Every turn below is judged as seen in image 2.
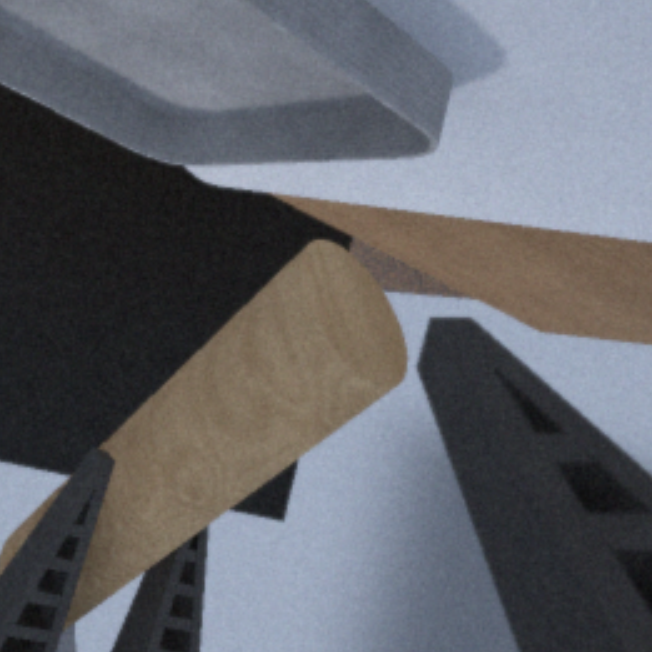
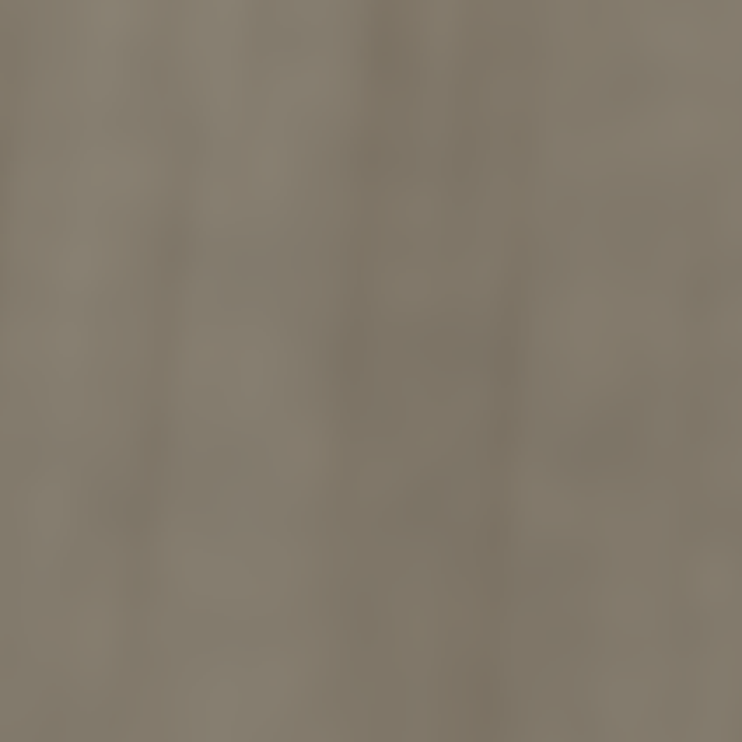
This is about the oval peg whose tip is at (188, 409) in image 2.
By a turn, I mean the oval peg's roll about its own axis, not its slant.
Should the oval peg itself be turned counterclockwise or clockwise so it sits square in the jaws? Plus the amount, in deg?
counterclockwise, 6.2 degrees
